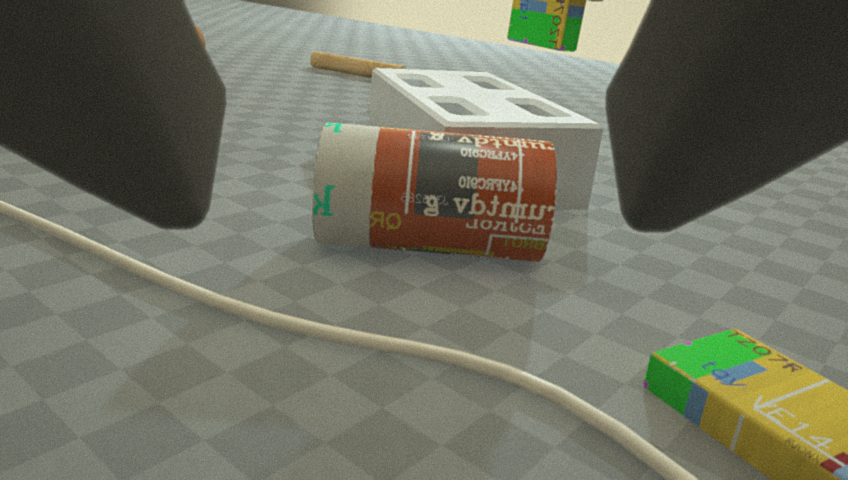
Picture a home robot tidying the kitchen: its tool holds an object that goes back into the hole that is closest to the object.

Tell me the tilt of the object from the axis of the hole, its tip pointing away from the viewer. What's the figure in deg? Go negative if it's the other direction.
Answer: -2

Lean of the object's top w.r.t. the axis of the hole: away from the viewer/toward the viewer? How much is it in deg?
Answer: away, 2°

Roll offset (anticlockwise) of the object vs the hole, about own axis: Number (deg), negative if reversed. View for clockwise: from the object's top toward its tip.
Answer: 19

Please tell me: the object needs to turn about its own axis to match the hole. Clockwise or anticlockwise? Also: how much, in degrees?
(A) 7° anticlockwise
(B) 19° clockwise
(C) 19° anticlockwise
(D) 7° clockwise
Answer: B

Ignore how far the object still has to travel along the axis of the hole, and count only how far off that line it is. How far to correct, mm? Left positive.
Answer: -1.8 mm

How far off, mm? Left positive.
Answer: 1.8 mm

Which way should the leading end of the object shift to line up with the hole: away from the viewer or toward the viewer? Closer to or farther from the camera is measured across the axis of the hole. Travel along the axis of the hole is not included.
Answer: away

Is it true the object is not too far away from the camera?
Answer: Yes

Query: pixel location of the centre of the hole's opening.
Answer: [536, 106]

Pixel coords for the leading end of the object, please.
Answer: [540, 45]

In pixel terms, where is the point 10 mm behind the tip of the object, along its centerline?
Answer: [545, 15]

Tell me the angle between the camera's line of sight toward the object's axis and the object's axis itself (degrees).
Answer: 86°

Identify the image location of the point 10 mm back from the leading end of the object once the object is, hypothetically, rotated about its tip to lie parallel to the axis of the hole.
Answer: [544, 14]

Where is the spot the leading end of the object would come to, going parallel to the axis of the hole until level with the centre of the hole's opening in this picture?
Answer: [531, 109]
